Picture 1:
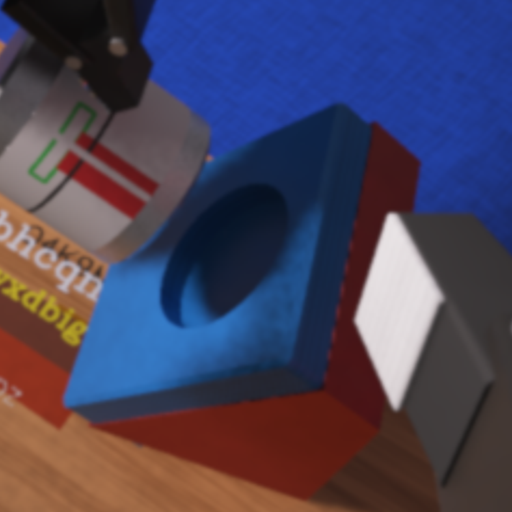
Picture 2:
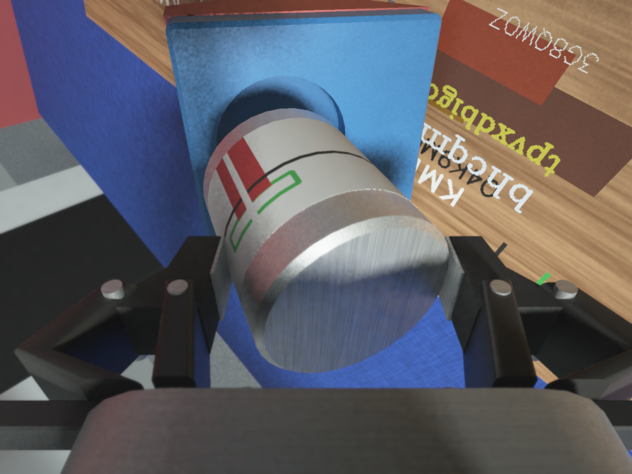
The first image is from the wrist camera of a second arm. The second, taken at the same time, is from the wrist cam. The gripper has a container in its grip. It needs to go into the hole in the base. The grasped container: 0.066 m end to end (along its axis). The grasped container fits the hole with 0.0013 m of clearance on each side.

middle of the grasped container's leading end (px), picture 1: (157, 194)
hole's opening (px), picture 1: (220, 254)
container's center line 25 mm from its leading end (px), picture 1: (95, 151)
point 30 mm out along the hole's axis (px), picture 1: (157, 207)
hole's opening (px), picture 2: (283, 143)
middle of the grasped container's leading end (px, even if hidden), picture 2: (279, 179)
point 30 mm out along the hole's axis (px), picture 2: (297, 174)
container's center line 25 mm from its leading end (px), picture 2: (303, 218)
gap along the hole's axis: 37.2 mm
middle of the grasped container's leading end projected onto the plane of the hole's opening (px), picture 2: (263, 140)
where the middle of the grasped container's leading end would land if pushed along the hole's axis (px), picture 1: (237, 254)
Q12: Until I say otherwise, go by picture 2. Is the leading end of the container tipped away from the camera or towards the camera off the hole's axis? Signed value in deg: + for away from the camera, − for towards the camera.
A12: -6
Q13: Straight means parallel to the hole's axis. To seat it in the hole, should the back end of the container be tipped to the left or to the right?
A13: left
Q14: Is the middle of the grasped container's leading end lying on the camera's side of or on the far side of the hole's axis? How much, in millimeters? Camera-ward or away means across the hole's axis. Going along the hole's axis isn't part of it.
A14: 5.1 mm to the camera's side
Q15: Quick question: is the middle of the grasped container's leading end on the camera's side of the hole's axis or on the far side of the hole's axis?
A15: camera's side
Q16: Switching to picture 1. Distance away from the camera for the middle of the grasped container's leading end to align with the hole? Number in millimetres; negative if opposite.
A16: 8.3
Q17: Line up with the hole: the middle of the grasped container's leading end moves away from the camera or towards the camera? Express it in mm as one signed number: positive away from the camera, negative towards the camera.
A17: 8.3
